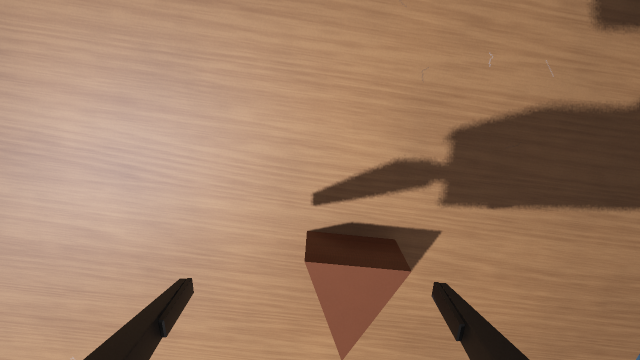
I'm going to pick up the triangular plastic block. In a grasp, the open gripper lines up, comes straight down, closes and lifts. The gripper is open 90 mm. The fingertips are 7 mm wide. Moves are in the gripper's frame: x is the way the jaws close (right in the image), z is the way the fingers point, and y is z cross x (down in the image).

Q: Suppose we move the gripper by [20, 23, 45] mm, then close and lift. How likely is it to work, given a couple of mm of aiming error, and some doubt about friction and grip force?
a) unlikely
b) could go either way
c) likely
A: c

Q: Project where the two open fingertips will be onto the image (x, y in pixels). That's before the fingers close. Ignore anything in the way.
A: [267, 266] and [429, 269]
